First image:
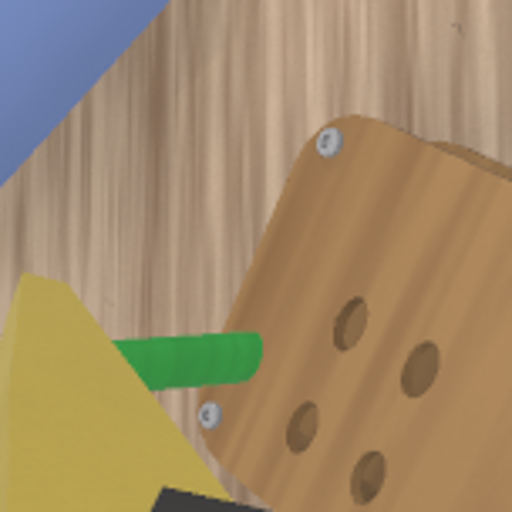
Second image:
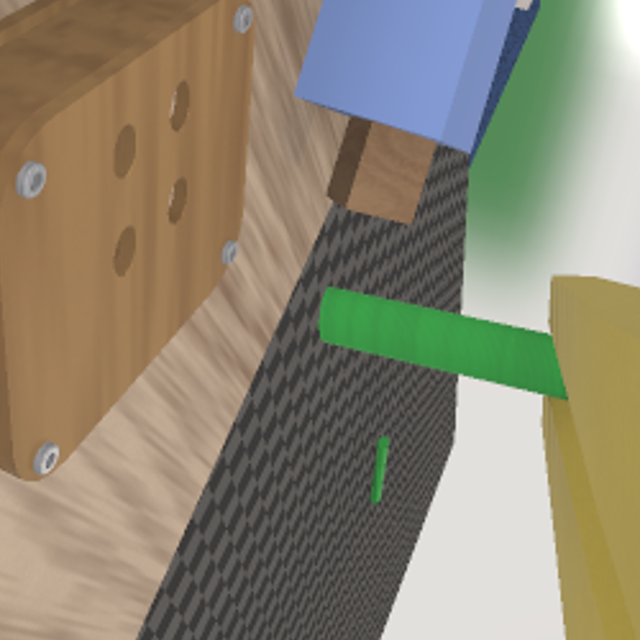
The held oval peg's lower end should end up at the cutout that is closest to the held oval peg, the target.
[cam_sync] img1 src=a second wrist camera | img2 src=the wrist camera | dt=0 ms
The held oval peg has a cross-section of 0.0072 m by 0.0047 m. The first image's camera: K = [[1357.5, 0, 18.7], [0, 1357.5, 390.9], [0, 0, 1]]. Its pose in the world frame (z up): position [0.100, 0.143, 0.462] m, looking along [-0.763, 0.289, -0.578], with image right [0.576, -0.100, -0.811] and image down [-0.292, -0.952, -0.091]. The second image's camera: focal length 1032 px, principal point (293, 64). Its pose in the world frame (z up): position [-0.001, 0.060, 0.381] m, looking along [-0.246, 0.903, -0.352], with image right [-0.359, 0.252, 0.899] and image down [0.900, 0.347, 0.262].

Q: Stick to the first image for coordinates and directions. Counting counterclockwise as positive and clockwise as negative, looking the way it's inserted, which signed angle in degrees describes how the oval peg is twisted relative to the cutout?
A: -17.0°
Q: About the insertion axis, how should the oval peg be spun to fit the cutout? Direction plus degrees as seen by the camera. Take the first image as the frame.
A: CCW 17.0°
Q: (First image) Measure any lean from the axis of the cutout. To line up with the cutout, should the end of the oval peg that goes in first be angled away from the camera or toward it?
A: away
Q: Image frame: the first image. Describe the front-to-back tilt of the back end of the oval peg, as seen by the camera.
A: Leaning away from the camera
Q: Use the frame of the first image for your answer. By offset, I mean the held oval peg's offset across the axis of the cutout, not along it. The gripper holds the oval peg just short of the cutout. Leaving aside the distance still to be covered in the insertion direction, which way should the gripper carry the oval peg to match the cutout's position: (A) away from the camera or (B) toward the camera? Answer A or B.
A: B
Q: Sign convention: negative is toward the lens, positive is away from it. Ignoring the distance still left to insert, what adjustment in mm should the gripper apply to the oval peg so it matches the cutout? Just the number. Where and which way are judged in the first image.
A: -1.2
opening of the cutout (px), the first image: (419, 370)
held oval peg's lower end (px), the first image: (246, 357)
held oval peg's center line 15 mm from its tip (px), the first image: (144, 365)
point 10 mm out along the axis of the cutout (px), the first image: (368, 362)
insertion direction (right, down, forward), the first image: [0.81, 0.09, 0.58]
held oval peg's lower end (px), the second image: (327, 314)
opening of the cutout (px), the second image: (125, 251)
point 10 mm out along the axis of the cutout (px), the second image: (188, 275)
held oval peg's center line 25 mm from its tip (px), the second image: (521, 358)
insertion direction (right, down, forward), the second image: [-0.90, -0.26, 0.35]
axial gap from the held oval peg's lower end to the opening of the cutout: 30.1 mm
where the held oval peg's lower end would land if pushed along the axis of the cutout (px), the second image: (128, 238)
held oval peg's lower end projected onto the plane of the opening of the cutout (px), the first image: (410, 381)
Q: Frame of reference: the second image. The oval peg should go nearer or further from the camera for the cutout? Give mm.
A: Further, 1.0 mm.
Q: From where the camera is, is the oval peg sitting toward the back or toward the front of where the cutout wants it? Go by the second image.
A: front
